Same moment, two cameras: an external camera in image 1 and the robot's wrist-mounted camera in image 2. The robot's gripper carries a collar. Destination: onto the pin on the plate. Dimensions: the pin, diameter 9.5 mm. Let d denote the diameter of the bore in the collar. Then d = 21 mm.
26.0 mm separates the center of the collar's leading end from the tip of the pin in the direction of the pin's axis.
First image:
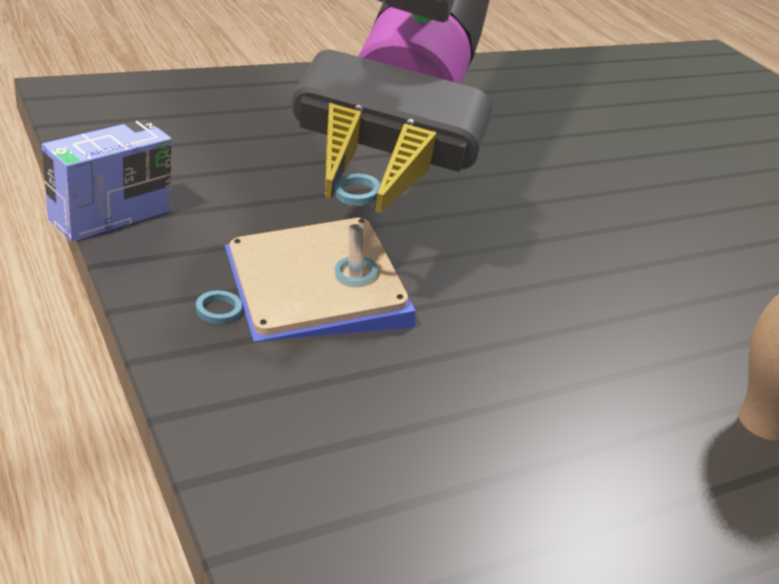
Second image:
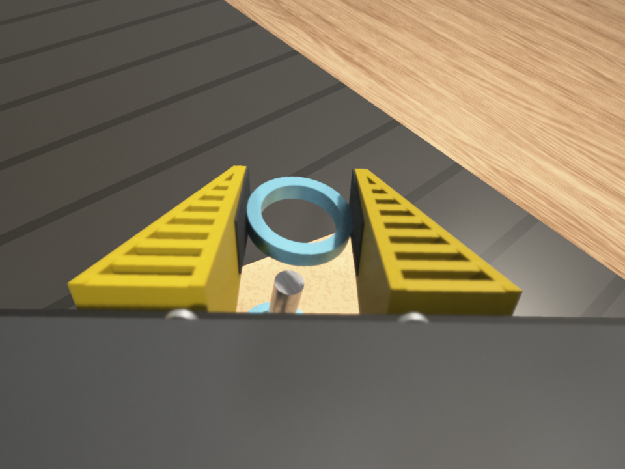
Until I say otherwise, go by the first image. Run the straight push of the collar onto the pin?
Yes. It's lined up and straight, so guide it straight on.

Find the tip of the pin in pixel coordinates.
(355, 227)

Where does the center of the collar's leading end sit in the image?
(357, 193)

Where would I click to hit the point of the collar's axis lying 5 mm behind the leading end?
(357, 186)

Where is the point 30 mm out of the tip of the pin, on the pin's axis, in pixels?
(355, 187)

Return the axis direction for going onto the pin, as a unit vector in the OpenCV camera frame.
[-0.02, 0.78, 0.62]

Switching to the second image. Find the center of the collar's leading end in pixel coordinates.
(298, 225)

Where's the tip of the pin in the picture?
(289, 282)

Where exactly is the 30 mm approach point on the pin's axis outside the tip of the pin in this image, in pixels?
(305, 214)

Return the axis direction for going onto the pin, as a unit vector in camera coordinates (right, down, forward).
[-0.18, 0.67, 0.72]

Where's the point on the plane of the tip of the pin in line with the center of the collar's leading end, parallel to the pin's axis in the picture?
(284, 282)

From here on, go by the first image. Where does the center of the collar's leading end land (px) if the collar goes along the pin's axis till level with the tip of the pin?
(358, 227)
